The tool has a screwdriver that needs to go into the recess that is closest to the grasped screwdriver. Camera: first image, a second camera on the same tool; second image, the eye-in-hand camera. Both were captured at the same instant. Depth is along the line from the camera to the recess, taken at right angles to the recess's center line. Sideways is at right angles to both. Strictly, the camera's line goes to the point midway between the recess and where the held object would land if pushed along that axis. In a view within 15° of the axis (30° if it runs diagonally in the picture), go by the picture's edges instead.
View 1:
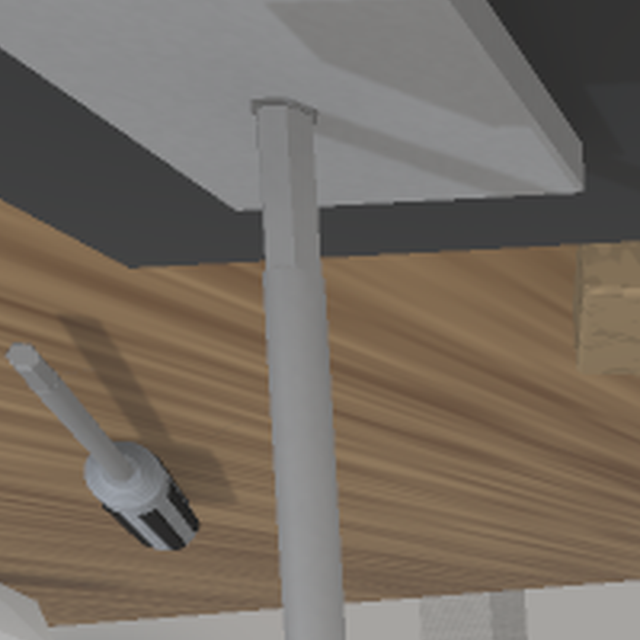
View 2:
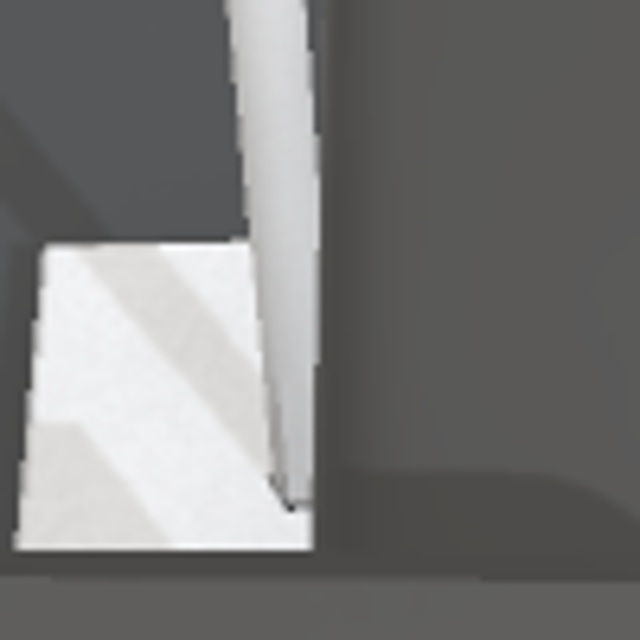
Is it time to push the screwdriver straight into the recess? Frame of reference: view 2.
Yes. It's lined up and straight, so push it straight in.
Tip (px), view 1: (284, 113)
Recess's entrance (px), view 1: (284, 111)
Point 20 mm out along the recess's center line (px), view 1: (305, 437)
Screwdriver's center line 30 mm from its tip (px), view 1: (313, 602)
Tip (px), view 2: (307, 477)
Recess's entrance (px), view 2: (307, 478)
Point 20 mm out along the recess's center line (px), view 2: (284, 222)
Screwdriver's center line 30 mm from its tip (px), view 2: (273, 81)
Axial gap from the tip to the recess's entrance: 0 mm
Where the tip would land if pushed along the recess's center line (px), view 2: (307, 479)
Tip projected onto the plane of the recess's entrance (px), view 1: (284, 111)
